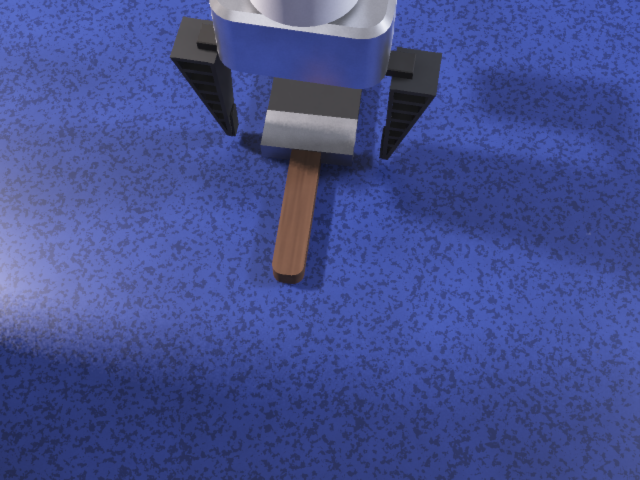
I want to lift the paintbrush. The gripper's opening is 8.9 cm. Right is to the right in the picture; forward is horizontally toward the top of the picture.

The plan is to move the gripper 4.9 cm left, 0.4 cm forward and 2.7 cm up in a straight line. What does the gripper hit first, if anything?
Nothing
